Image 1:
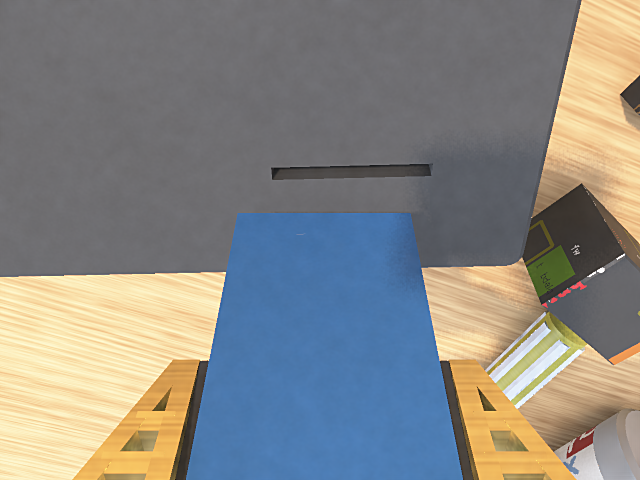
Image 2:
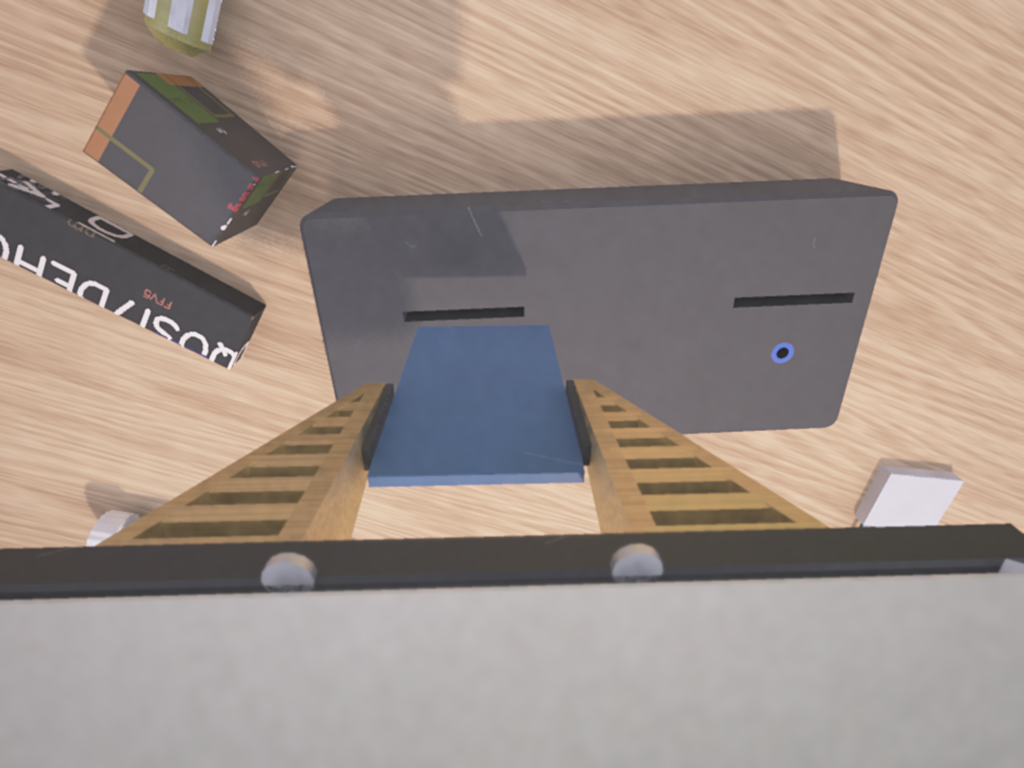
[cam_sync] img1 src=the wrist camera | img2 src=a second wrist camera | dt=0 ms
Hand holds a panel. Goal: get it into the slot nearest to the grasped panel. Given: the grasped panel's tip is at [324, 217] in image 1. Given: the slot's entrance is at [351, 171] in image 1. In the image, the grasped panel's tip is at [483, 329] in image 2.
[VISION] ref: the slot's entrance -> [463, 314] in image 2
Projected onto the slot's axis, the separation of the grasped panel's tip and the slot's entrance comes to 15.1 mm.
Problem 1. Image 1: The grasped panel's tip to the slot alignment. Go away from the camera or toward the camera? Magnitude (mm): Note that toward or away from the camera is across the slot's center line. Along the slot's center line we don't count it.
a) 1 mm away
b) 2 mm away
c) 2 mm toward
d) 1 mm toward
d
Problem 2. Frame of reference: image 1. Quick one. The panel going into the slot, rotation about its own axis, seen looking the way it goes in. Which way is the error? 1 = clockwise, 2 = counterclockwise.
1
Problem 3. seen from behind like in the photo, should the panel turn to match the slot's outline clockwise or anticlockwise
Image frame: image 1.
anticlockwise
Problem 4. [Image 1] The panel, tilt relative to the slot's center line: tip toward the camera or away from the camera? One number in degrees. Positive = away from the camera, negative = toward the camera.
0
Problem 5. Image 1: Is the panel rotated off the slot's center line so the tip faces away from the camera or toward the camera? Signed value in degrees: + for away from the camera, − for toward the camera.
0
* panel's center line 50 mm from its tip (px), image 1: [324, 438]
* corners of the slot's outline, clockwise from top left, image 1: [271, 167], [432, 163], [431, 176], [272, 180]
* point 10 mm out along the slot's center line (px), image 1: [353, 197]
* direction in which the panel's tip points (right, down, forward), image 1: [0.00, -0.61, 0.79]
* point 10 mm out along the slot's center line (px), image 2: [462, 326]
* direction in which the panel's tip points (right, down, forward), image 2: [-0.03, -0.46, 0.89]
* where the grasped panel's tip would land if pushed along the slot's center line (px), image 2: [484, 310]
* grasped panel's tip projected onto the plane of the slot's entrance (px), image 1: [324, 176]
